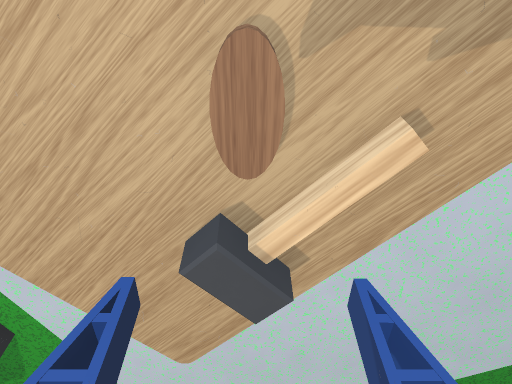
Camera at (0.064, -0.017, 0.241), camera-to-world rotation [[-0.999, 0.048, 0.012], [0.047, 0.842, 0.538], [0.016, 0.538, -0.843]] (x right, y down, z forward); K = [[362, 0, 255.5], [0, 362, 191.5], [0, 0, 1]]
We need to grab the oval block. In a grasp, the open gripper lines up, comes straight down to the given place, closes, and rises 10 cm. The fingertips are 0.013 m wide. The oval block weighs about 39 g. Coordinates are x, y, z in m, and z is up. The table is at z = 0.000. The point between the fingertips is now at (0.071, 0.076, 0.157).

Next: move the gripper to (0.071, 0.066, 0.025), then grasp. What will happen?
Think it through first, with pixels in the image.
Open fingertips: (189, 117) and (302, 119)
Their height above the table: 0.025 m
Way in: clear.
Between the pads: nothing. They close 0.008 m short of it.
Answer: The fingers miss it, and close on air.

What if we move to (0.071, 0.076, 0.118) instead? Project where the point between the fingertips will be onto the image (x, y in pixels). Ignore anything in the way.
(245, 221)

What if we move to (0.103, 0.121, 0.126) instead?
(184, 311)
